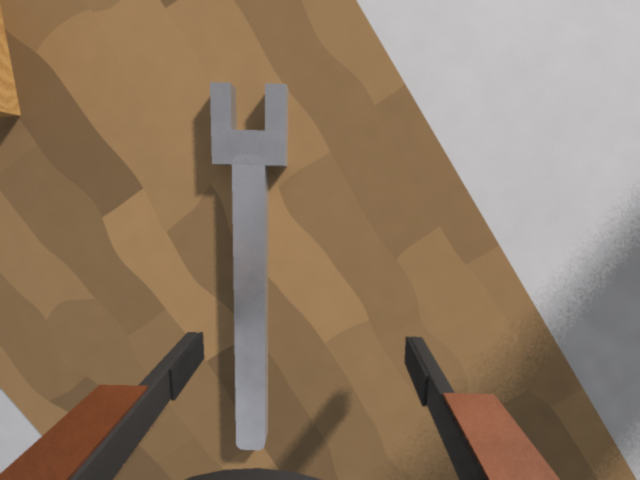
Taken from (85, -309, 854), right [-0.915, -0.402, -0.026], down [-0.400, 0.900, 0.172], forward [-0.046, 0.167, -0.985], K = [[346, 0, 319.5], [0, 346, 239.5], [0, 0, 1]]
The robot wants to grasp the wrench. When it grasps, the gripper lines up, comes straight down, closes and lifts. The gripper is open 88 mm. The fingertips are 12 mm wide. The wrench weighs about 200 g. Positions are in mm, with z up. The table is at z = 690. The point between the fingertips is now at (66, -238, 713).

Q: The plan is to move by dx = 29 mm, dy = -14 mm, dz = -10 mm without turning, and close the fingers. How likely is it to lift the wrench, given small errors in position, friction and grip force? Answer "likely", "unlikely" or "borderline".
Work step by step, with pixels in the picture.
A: Open fingertips: (163, 284) and (356, 287)
Their height above the table: 13 mm
Way in: clear.
Between the pads: nothing. They close 4 mm short of it.
Answer: unlikely
